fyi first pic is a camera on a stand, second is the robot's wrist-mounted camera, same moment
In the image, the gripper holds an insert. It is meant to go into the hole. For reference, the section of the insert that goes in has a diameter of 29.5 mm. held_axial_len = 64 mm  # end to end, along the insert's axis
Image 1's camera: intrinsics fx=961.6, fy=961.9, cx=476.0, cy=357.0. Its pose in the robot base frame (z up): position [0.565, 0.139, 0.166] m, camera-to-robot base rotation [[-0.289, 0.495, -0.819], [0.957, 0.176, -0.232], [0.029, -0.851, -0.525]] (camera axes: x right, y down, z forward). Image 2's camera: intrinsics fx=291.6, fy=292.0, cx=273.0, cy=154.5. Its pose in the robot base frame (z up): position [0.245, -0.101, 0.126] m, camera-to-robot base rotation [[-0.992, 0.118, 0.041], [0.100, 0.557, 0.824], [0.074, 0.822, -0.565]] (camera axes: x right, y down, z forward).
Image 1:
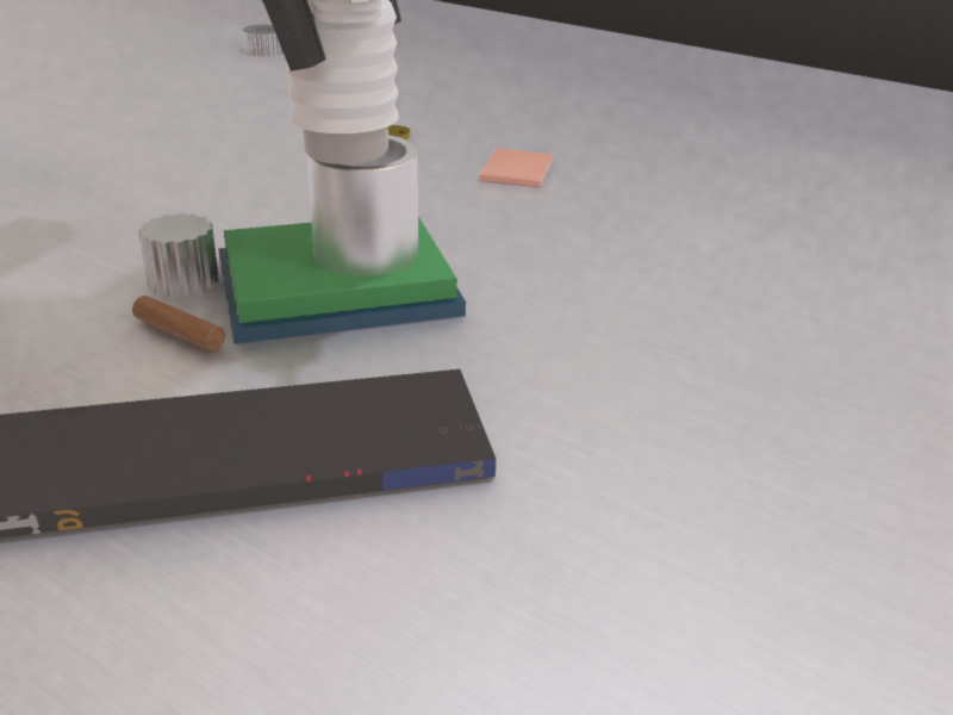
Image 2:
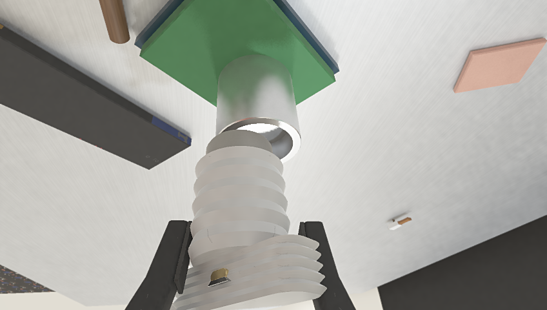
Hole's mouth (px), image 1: [362, 150]
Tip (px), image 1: [346, 150]
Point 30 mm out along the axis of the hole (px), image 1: [359, 66]
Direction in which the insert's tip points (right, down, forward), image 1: [-0.02, 0.86, 0.51]
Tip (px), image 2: [239, 149]
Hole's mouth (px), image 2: [258, 146]
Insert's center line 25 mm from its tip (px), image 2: [240, 199]
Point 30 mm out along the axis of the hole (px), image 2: [262, 206]
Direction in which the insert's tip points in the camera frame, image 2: [-0.08, -0.81, 0.58]
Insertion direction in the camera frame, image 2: [-0.07, -0.82, 0.56]
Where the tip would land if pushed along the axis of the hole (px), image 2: [239, 145]
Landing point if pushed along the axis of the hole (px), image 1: [346, 157]
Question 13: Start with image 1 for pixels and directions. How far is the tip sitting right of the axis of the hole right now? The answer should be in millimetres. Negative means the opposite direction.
-5.7
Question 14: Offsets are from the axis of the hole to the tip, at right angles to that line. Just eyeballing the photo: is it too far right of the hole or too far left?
It's too far left.
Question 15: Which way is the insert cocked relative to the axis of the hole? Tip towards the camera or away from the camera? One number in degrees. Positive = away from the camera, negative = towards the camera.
-1
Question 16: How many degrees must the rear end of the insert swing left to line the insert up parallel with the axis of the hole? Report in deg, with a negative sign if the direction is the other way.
-1
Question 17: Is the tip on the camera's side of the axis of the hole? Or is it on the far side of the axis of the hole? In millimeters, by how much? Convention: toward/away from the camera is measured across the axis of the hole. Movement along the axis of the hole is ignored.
6.8 mm to the camera's side
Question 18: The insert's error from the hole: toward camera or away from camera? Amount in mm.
Toward camera, 6.8 mm.
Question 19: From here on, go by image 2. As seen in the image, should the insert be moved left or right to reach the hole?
Right
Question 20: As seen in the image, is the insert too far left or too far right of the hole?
Too far left
